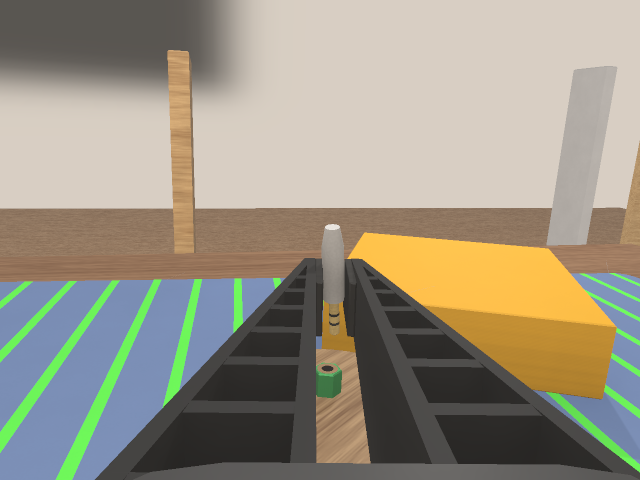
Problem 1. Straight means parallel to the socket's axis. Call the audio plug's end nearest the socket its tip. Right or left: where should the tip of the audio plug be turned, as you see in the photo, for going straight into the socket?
left
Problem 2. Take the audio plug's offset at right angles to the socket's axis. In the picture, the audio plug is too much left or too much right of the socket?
Too much right
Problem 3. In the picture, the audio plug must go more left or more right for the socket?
More left
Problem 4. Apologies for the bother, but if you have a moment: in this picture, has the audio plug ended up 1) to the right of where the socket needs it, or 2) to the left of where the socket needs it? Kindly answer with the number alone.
1
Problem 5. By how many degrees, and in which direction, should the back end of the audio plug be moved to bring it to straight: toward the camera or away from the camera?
10°, away from the camera
